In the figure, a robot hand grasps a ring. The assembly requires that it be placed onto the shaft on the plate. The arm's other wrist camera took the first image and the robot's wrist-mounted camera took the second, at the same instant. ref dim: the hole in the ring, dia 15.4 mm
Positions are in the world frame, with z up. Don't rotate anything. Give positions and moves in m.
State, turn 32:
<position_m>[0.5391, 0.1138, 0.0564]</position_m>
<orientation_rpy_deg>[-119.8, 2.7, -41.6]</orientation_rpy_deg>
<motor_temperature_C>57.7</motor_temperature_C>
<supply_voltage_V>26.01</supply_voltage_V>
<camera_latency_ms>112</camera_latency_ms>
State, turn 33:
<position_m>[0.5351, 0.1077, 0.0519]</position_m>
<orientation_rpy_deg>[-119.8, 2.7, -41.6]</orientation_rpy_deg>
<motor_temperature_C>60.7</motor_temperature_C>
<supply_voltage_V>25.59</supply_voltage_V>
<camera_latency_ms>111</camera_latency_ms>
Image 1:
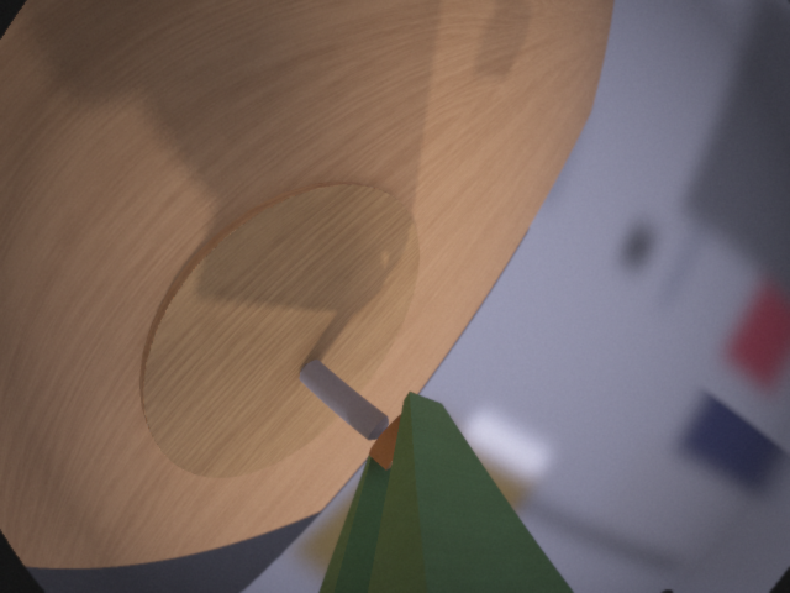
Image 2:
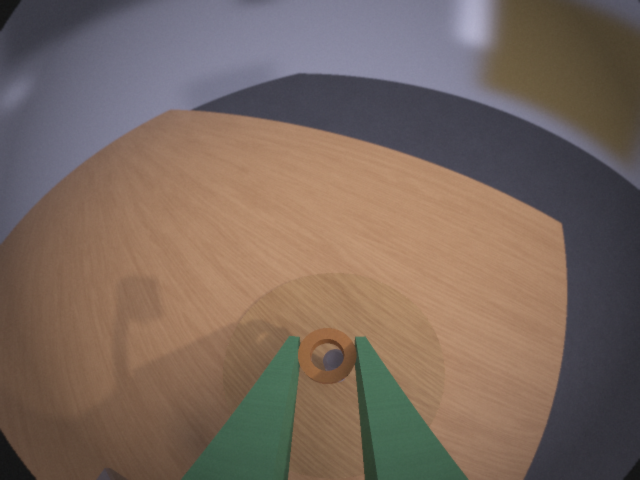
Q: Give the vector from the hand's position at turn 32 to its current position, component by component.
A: [-0.0040, -0.0061, -0.0045]
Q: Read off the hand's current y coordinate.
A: 0.1077
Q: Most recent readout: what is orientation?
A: [-119.8, 2.7, -41.6]
